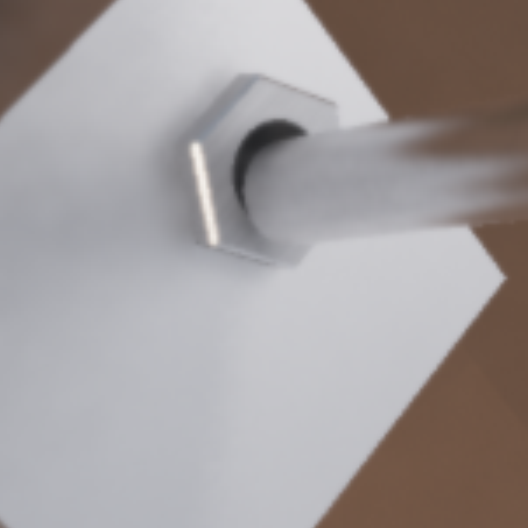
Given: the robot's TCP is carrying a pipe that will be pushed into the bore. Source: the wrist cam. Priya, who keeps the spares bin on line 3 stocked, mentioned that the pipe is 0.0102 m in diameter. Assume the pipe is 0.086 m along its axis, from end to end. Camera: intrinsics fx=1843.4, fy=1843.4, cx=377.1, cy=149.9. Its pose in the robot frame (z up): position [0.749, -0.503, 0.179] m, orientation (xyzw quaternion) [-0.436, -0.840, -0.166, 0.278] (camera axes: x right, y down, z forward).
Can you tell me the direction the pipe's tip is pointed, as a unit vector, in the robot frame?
[0.12, 0.08, -0.99]

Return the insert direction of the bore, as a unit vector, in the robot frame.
[0.00, 0.00, -1.00]

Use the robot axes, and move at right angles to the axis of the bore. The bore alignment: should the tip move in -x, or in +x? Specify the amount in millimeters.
1.2 mm -x

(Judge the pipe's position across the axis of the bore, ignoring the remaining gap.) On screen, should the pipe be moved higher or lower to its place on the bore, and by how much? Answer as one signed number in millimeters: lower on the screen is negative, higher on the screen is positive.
+1.8 mm

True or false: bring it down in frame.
False

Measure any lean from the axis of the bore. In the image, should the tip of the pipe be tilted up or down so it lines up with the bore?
up

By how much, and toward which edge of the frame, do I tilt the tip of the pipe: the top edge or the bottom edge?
8° toward the top edge

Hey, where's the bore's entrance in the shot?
(277, 172)

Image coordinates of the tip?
(288, 193)

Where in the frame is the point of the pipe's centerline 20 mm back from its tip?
(418, 173)

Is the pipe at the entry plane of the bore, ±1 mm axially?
yes

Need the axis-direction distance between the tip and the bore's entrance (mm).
0.9

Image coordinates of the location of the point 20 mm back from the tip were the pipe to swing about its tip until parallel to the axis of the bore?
(419, 205)

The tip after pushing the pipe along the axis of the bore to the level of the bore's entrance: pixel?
(283, 192)

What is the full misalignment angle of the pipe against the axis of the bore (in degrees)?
8

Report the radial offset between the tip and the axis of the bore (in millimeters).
2.0
